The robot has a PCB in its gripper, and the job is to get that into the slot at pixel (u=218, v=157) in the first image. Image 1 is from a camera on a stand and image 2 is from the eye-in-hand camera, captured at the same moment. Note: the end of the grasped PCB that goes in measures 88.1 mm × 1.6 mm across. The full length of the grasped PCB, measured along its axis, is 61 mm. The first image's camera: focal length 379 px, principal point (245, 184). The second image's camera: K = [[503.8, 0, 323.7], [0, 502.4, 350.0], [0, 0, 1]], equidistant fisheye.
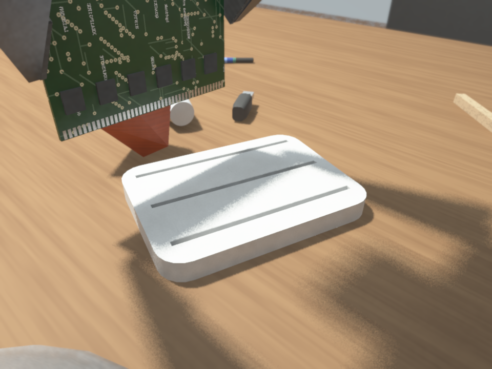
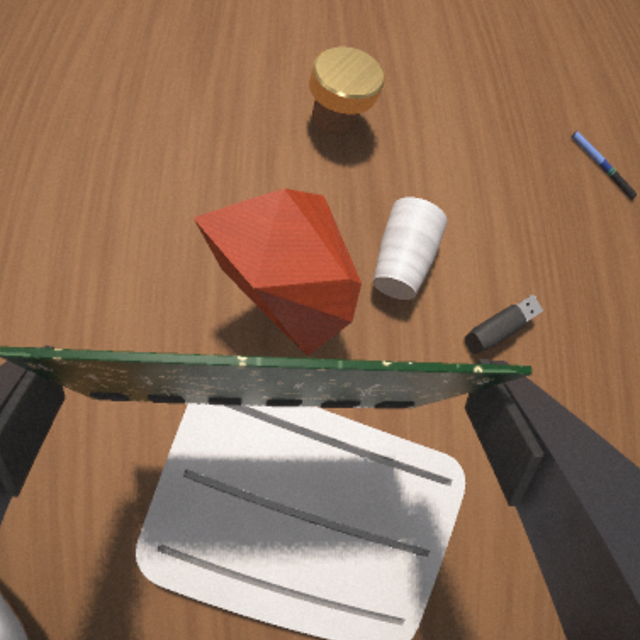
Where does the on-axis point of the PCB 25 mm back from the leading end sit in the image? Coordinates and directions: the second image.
(261, 391)

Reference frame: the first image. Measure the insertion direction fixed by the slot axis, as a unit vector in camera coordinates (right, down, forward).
[-0.02, 0.83, 0.56]

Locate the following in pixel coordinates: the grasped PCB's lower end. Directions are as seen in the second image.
(255, 403)

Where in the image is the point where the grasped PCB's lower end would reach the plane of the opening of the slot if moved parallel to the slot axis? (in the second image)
(250, 413)

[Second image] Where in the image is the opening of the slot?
(337, 444)

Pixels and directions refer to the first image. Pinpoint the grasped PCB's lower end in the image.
(155, 109)

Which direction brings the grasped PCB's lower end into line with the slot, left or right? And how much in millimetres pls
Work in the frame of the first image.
right, 29 mm

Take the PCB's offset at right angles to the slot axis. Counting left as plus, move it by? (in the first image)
-29 mm

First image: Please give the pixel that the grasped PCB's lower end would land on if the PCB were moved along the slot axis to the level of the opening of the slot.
(162, 170)

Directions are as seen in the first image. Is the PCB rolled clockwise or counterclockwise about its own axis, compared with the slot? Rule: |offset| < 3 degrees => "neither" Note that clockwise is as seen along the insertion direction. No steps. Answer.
counterclockwise

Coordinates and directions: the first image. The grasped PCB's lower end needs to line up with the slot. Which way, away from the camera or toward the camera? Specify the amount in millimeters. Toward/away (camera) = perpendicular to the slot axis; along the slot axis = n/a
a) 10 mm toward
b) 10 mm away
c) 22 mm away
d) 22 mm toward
b

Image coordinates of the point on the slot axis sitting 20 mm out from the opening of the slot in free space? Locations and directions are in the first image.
(217, 122)

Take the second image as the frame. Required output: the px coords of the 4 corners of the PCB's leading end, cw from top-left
(102, 394), (404, 402), (404, 408), (101, 400)

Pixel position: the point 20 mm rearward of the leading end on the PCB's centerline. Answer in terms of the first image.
(149, 65)

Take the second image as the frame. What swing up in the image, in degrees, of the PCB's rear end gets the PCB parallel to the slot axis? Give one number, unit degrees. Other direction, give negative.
0
